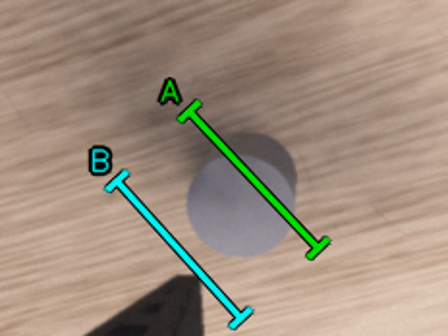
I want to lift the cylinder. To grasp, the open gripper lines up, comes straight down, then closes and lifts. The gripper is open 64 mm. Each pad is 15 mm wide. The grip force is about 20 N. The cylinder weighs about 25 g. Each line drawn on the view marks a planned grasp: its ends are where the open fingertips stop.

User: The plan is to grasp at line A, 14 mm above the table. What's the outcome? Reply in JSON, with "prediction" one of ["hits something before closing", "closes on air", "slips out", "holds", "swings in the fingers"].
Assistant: {"prediction": "holds"}
